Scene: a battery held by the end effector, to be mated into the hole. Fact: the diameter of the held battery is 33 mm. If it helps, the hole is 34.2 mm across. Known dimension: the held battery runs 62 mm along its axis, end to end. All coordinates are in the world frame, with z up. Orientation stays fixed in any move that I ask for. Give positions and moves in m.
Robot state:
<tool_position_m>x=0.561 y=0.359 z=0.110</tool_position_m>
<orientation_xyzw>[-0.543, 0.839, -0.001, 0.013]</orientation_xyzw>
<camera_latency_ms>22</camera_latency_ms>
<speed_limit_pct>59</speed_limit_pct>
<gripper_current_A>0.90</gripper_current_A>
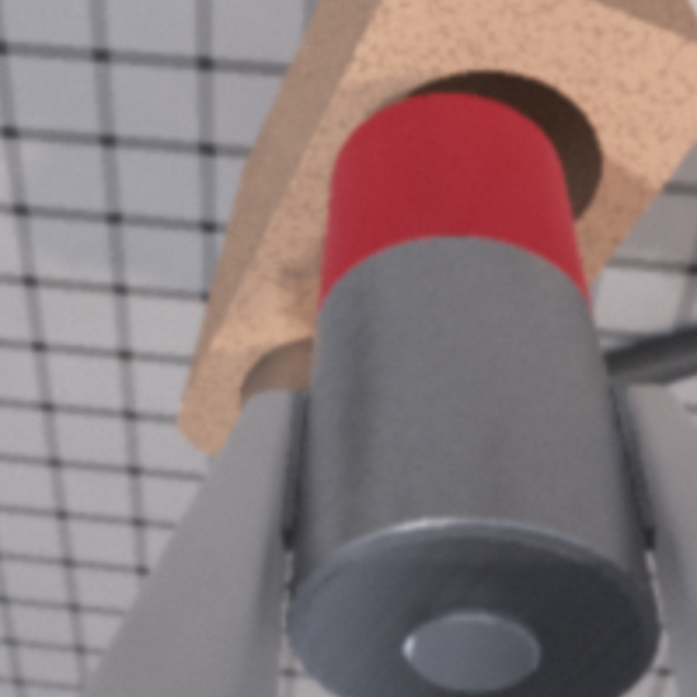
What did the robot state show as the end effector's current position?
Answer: x=0.561 y=0.359 z=0.110

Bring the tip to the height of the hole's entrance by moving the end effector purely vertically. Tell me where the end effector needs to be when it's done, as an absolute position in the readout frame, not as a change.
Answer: x=0.561 y=0.359 z=0.105

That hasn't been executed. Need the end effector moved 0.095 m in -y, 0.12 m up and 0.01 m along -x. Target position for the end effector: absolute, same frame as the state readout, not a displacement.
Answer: x=0.551 y=0.264 z=0.230

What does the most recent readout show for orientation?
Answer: [-0.543, 0.839, -0.001, 0.013]
